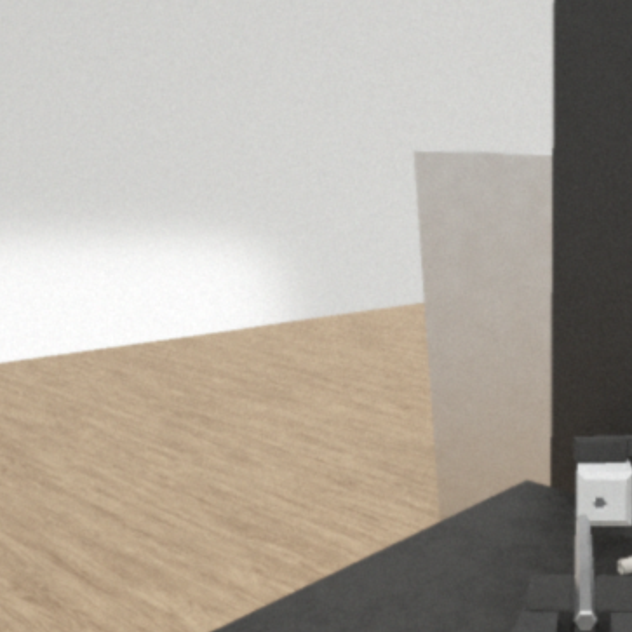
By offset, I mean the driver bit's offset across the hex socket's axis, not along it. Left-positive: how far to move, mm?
-4.8 mm
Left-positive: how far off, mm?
4.8 mm
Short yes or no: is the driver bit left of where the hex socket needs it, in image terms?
Yes
